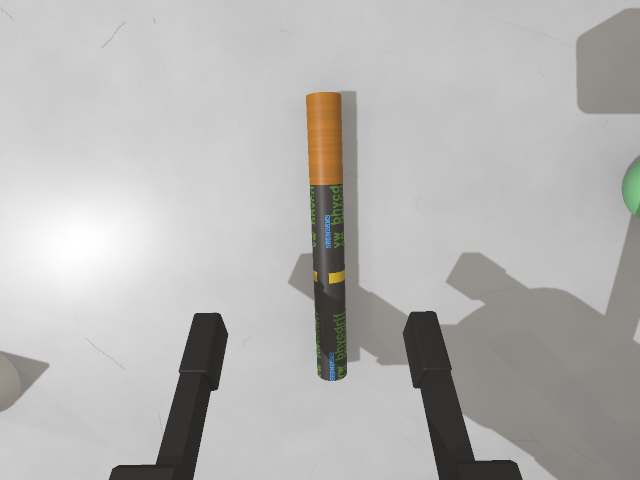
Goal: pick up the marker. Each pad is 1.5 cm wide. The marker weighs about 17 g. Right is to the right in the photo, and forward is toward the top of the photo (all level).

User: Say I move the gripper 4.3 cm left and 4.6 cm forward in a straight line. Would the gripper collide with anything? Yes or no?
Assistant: No
